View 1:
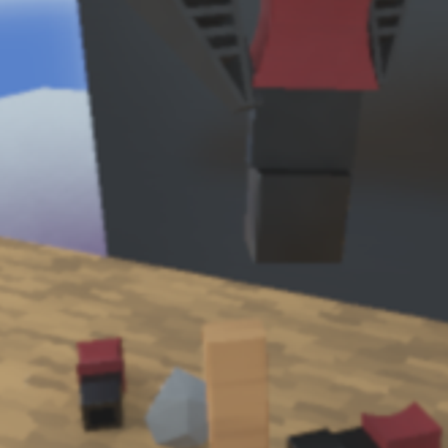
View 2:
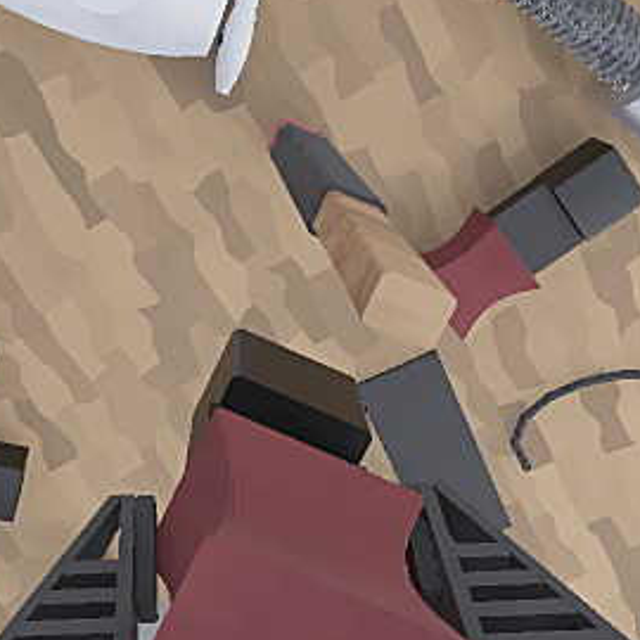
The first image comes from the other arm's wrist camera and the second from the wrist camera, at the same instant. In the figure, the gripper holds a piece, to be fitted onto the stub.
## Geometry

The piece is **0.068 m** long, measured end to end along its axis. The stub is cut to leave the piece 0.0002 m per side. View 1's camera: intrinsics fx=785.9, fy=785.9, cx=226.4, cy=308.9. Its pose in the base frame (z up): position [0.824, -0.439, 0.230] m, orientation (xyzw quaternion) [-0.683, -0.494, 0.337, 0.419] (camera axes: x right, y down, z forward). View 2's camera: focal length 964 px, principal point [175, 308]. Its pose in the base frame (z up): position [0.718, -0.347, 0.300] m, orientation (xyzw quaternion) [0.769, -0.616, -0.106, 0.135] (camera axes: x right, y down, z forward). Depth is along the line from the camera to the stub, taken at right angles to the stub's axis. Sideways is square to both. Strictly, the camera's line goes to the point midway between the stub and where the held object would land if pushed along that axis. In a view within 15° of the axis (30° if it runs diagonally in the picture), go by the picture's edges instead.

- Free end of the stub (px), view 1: [233, 330]
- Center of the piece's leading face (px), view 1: [292, 250]
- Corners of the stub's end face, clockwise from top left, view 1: [201, 323], [260, 317], [267, 337], [205, 343]
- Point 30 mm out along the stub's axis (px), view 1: [227, 199]
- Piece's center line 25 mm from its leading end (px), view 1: [300, 147]
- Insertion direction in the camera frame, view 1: [0.05, 0.91, 0.42]
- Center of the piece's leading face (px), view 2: [273, 399]
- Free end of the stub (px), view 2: [409, 310]
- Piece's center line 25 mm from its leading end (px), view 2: [278, 470]
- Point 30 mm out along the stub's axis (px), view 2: [461, 386]
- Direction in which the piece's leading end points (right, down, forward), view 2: [0.07, -0.29, 0.95]
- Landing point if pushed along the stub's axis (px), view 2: [267, 372]
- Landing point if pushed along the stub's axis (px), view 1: [292, 289]
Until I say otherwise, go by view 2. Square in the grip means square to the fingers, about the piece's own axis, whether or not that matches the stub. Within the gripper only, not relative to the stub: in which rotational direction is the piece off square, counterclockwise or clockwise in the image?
Clockwise
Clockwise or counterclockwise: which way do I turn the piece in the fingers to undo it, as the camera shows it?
counterclockwise
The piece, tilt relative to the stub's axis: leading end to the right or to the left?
Right
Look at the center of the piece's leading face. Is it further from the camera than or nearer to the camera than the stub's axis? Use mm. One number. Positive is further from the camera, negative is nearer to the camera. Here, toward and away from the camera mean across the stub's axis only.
0.4
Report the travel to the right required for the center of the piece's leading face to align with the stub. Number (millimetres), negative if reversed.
25.4
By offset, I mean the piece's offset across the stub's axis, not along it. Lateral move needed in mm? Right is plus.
25.4 mm
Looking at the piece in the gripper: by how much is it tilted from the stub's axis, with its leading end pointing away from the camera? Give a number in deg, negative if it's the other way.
4
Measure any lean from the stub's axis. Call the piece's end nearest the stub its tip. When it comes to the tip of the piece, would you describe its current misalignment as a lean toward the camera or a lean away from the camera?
Away
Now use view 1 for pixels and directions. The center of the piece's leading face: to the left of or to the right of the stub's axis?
Right
